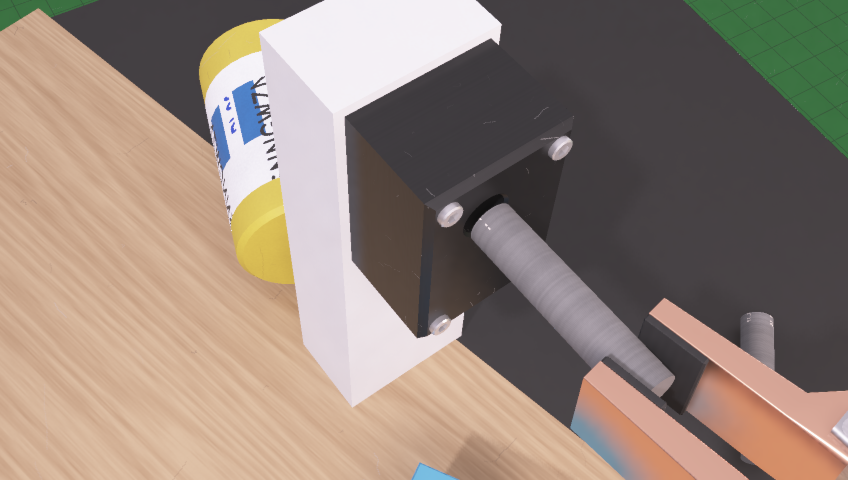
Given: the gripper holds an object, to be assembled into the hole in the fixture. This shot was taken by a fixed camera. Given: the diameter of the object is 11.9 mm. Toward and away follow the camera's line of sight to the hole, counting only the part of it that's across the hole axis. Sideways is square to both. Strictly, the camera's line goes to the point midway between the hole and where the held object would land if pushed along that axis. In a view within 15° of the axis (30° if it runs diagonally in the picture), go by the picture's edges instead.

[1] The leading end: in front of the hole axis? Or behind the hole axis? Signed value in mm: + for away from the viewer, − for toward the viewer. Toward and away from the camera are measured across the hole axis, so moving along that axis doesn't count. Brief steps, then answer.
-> Leading end at (490, 222), hole at (486, 215)
Gap along the axis ≈ 1.7 mm
Pushed straight in, it lands at (485, 217)
Its miss has a component of 1.3 px away from the viewer
Scale that way ≈ 1.71 px/mm
Offset = 1.3 / 1.71 = 0.8 mm
=> 0.8

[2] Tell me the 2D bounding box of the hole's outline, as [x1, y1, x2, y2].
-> [465, 196, 506, 234]

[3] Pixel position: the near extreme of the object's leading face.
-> (483, 214)

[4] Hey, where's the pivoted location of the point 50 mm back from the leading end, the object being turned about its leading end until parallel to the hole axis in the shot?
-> (636, 377)
